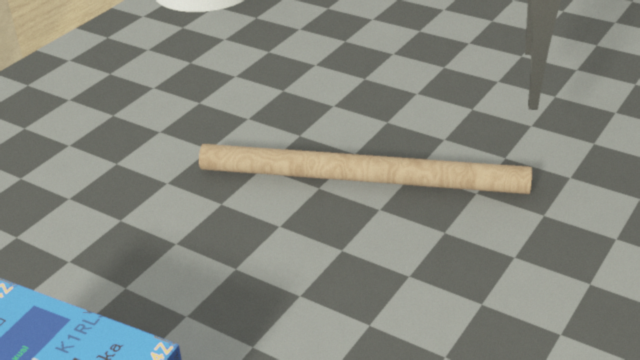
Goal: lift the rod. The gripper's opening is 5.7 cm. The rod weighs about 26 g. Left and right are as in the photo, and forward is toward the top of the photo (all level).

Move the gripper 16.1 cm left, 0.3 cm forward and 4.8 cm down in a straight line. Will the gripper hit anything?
No.
